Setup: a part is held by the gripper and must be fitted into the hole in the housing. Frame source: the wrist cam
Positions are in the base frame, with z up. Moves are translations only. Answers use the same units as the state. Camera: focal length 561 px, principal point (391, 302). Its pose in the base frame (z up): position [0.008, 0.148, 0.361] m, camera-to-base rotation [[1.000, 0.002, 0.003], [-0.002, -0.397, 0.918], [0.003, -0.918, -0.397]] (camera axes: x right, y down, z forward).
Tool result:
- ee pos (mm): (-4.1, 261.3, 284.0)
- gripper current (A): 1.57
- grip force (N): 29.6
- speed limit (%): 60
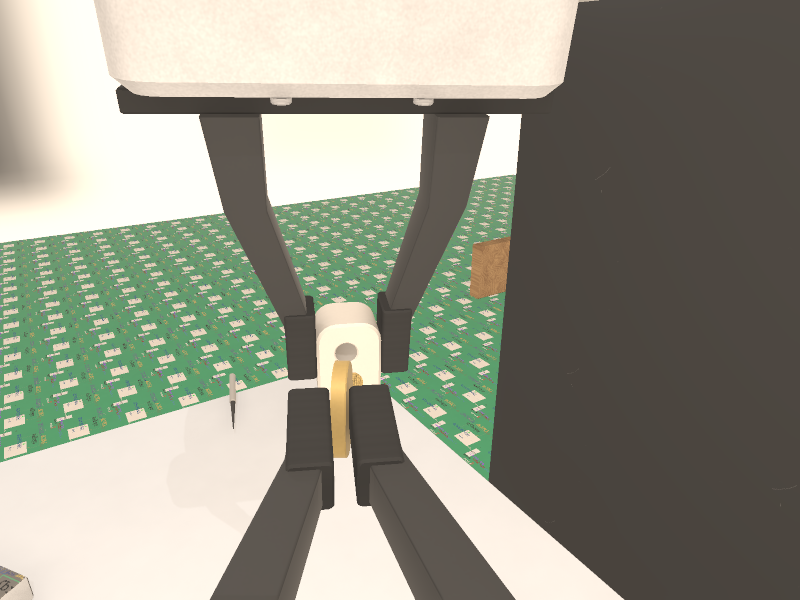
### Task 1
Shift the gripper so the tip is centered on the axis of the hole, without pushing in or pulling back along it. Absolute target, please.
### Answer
(-4.3, 261.3, 283.5)
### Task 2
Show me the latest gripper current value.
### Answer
1.57 A
